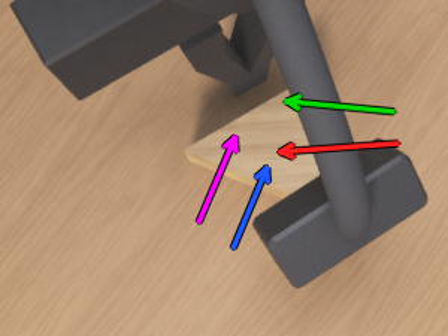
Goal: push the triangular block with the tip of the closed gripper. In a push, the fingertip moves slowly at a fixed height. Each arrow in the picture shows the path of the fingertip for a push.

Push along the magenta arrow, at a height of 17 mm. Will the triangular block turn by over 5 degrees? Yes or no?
Yes
